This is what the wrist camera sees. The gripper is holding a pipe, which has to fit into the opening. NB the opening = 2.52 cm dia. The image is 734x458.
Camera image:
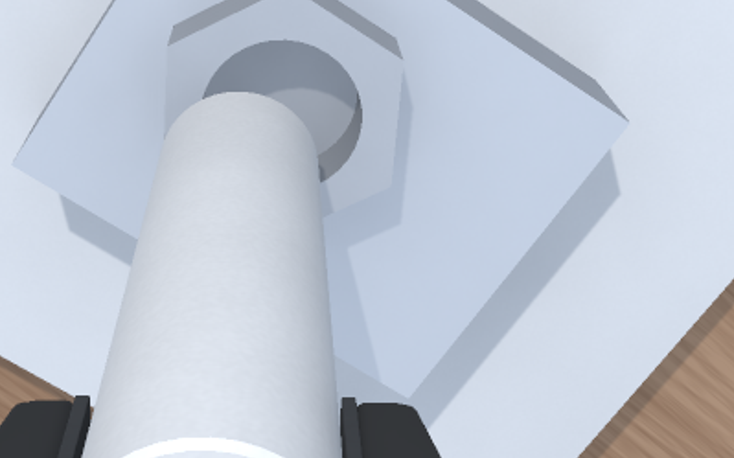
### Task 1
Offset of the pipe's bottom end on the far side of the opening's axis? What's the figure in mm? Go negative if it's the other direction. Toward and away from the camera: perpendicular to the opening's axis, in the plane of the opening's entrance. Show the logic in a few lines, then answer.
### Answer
Tip at x=238, y=167, opening at x=281, y=118
Gap along the axis ≈ 3.9 mm
Pushed straight in, it lands at x=239, y=157
Its miss has a component of 41.7 px farther from the camera
Scale that way ≈ 6.0 px/mm
Offset = 41.7 / 6.0 = 7.0 mm
=> 7.0
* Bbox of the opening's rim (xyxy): [200, 40, 362, 192]
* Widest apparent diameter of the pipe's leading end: 158 px
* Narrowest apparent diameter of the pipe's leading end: 146 px
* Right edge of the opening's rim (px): x=361, y=121
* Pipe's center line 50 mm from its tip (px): x=225, y=325
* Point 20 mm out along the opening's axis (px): x=281, y=165
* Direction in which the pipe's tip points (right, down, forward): [0.00, -0.33, 0.94]
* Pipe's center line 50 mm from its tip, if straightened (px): x=225, y=325
